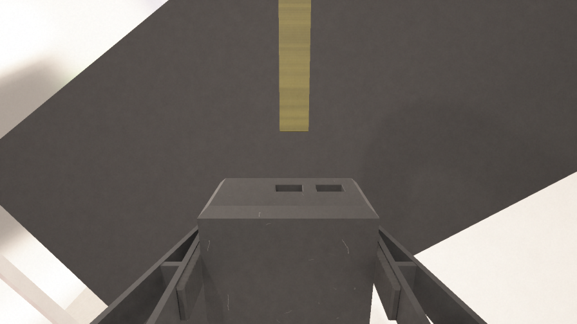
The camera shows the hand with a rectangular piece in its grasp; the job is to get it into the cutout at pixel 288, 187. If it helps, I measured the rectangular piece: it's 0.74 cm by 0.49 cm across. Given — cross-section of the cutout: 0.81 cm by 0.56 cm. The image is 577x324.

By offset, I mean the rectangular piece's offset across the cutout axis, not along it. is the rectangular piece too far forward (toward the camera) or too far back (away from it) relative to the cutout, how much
too far forward, 4.7 mm
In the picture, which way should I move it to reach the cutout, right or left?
left
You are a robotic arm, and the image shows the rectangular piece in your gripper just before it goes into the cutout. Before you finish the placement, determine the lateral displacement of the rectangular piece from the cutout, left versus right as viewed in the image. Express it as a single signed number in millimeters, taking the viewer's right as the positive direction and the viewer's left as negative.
+1.3 mm
